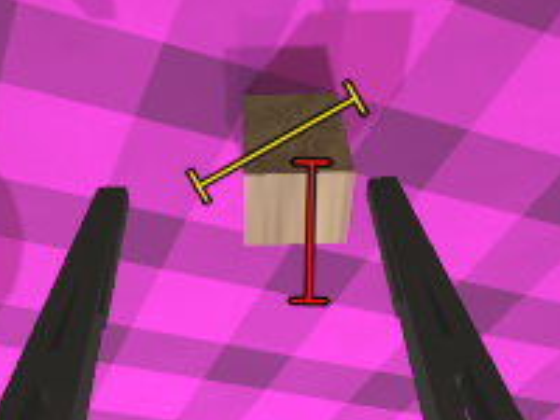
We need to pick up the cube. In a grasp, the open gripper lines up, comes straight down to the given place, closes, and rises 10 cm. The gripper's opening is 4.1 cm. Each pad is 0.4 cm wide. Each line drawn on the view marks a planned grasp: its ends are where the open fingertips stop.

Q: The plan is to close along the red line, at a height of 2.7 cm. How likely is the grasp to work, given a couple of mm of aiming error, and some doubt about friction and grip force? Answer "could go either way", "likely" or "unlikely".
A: unlikely
